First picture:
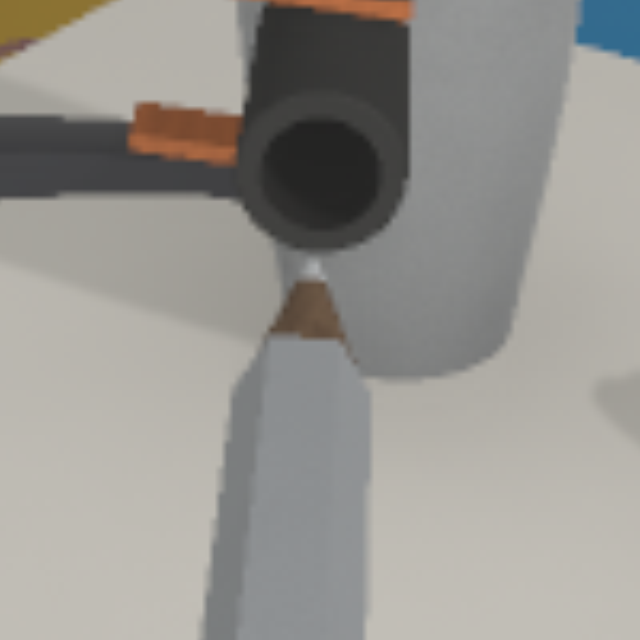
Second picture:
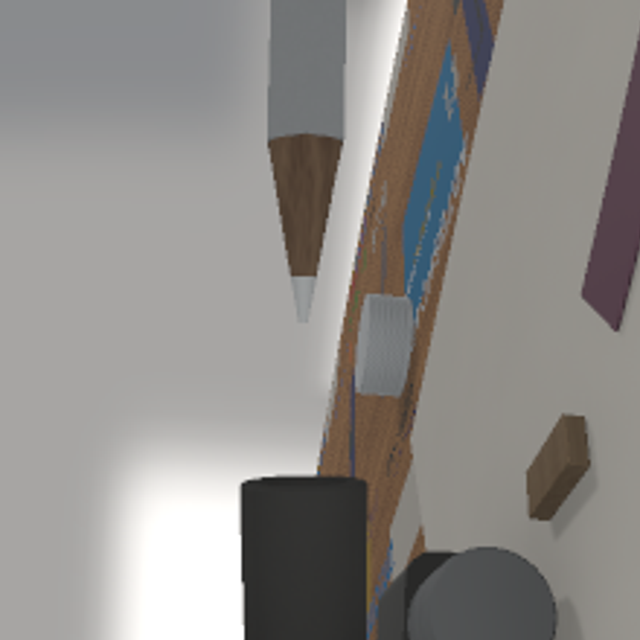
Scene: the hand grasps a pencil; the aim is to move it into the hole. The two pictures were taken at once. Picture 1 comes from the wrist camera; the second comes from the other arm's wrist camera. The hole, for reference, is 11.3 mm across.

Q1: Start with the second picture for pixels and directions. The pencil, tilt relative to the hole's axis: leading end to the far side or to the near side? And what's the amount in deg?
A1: 0°
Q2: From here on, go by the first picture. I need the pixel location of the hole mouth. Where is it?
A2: (320, 174)
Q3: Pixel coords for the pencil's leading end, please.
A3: (312, 265)
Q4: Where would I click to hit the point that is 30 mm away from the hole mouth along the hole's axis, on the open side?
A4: (308, 314)
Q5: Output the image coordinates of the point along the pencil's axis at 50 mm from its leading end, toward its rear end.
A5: (288, 572)
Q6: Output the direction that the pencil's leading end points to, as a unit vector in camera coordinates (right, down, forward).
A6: [-0.06, -0.53, 0.85]
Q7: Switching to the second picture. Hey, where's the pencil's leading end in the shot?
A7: (303, 323)
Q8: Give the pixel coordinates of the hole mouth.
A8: (303, 481)
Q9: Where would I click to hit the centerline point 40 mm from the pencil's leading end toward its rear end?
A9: (308, 27)
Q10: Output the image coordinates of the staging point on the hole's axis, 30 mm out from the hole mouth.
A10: (303, 246)
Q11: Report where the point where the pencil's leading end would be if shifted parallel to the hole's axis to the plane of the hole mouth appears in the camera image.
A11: (303, 481)
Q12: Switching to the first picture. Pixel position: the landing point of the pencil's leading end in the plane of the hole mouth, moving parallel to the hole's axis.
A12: (320, 174)
